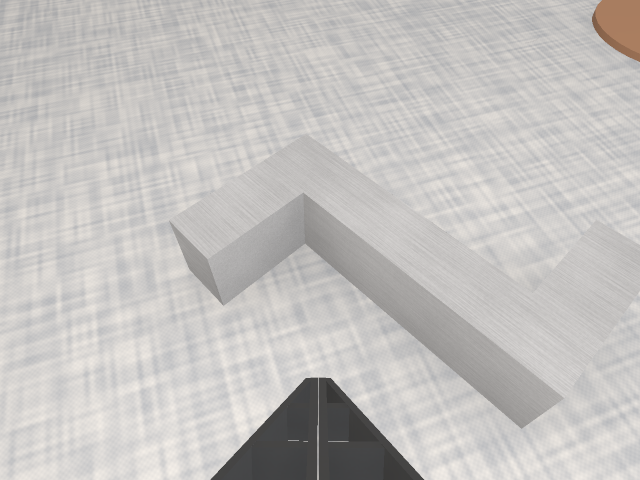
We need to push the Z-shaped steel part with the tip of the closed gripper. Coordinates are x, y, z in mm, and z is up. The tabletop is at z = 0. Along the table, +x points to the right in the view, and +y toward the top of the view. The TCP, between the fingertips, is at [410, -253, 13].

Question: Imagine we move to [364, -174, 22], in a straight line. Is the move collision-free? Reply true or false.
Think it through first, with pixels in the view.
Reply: Path of the gripper's tip: [318, 388] to [194, 169]
Height above the table: 13 mm to 22 mm
After 46 mm, a finger hits the Z-shaped steel part at [238, 255].
Answer: false

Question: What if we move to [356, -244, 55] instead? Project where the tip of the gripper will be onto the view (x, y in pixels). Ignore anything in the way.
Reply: [79, 287]
